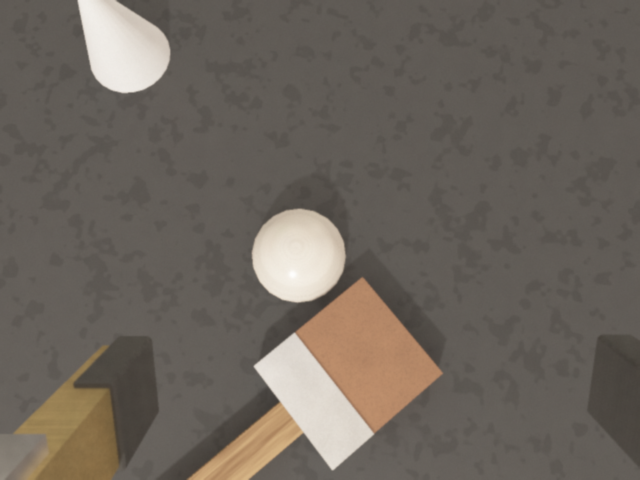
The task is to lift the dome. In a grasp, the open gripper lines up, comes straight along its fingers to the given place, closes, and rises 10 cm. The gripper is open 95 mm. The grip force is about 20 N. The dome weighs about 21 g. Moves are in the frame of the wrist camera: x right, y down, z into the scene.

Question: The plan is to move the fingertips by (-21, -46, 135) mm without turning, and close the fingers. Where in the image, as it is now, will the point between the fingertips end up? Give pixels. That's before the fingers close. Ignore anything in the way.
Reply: (300, 207)

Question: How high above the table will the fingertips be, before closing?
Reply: 26 mm

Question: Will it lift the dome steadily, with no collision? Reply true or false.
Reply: false
